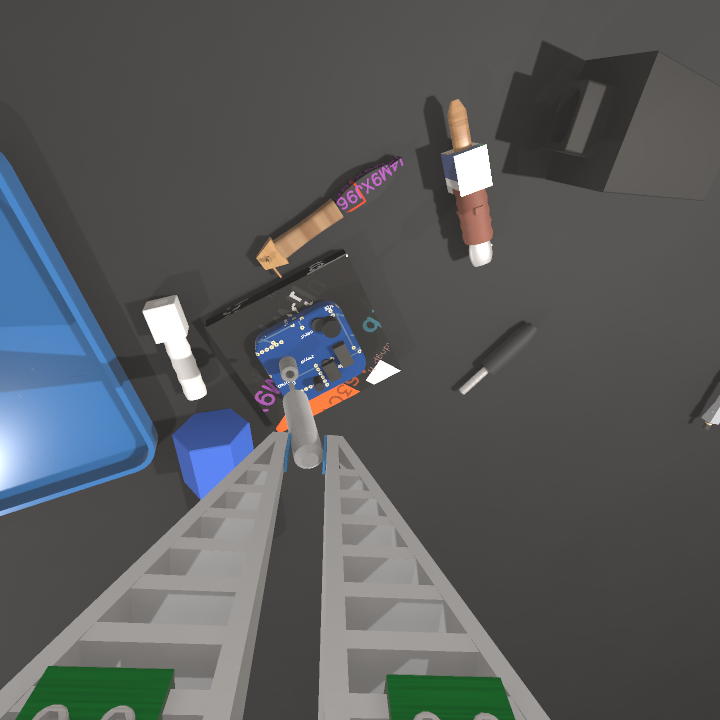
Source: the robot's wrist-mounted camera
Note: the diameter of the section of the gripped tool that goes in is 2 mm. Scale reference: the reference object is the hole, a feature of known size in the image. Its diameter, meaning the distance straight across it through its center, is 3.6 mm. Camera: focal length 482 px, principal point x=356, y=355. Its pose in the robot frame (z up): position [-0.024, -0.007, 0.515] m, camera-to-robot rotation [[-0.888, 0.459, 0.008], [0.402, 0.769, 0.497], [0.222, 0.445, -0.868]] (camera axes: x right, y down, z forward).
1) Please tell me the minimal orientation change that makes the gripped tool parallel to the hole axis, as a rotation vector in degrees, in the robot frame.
[-1, 1, 0]
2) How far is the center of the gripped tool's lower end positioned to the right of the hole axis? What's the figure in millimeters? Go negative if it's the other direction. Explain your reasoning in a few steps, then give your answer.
Tip at x=290, y=381, hole at x=289, y=374
Gap along the axis ≈ 10.1 mm
Pushed straight in, it lands at x=288, y=369
Its miss has a component of 0.7 px left
Scale that way ≈ 2.42 px/mm
Offset = 0.7 / 2.42 = 0.3 mm
Answer: -0.3
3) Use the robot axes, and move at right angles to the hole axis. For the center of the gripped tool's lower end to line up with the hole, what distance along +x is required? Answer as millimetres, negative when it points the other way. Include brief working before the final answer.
Move right ≈ 0.3 mm, along [-0.95, 0.30, 0.00]
Move to the far side ≈ 2.6 mm, along [0.30, 0.95, 0.00]
x: 0.3 × -0.95 + 2.6 × 0.3 = 0.5 mm
Answer: 0.5
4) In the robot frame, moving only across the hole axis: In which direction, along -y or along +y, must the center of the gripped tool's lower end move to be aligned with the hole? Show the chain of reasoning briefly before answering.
Move right ≈ 0.3 mm, along [-0.95, 0.30, 0.00]
Move to the far side ≈ 2.6 mm, along [0.30, 0.95, 0.00]
y: 0.3 × 0.3 + 2.6 × 0.95 = 2.6 mm
Answer: +y
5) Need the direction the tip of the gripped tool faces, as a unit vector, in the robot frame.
[0.02, 0.02, -1.00]
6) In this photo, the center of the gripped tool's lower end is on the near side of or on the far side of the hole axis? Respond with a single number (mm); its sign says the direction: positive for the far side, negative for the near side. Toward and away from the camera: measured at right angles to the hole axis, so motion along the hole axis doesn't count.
-2.6
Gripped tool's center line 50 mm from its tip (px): x=309, y=457
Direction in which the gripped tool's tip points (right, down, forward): [-0.24, -0.42, 0.88]
